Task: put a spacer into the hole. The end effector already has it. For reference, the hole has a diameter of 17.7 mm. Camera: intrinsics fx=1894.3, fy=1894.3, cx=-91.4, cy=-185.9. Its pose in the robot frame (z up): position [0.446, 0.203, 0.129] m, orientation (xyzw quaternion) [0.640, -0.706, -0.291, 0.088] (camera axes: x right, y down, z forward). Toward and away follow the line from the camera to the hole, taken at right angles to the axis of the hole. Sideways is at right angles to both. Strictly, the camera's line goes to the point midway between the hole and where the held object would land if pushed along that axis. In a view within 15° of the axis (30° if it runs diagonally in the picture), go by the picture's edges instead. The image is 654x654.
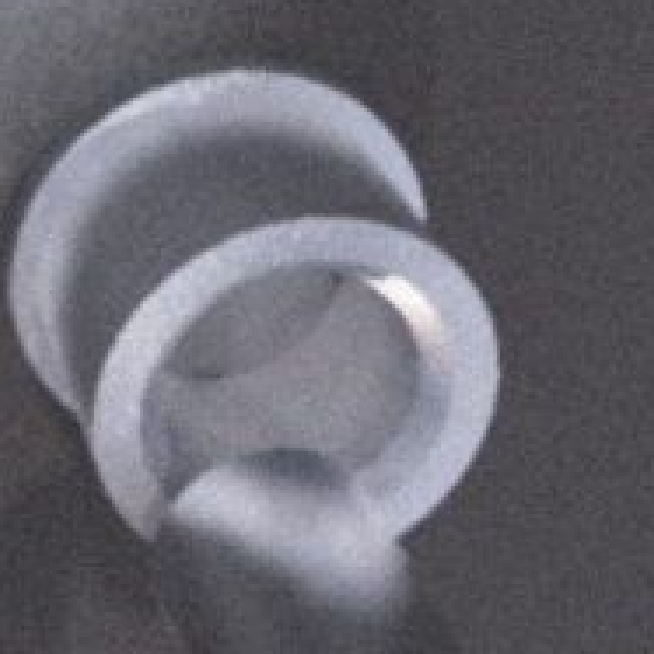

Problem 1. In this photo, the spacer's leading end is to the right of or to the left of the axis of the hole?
left

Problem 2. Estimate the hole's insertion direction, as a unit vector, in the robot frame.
[-0.18, 0.41, -0.89]

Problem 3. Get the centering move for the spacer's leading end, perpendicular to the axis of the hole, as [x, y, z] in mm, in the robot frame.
[7.9, -3.4, -3.1]

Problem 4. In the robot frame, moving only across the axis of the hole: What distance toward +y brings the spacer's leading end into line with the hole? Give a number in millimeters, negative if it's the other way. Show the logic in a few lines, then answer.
Move to the right ≈ 6.3 mm, along [0.25, -0.86, -0.45]
Move away from the viewer ≈ -6.6 mm, along [-0.95, -0.30, 0.05]
y: 6.3 × -0.86 + -6.6 × -0.3 = -3.4 mm
So: -3.4

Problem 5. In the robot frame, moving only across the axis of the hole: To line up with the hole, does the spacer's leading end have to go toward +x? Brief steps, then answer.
Move to the right ≈ 6.3 mm, along [0.25, -0.86, -0.45]
Move away from the viewer ≈ -6.6 mm, along [-0.95, -0.30, 0.05]
x: 6.3 × 0.25 + -6.6 × -0.95 = 7.8 mm
So: yes

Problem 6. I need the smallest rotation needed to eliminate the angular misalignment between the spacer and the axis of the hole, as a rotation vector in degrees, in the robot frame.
[-3, 2, 1]

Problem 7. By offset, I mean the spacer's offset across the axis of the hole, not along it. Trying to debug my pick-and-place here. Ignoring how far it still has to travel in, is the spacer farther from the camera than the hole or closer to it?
Farther

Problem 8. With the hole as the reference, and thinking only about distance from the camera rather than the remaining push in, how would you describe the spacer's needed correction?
Closer to the camera

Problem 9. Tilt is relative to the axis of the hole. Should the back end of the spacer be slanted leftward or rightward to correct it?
It should be slanted leftward.

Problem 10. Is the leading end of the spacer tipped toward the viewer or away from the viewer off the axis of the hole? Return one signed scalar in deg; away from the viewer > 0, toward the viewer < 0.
-3

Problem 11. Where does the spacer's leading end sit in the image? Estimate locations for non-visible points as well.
(260, 545)

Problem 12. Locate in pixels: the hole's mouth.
(298, 403)

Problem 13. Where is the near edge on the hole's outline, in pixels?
(246, 300)

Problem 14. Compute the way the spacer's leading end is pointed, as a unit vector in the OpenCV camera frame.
[-0.21, -0.33, 0.92]

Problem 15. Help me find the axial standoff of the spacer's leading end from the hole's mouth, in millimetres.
2.4 mm

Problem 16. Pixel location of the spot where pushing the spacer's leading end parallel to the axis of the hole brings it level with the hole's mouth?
(248, 520)
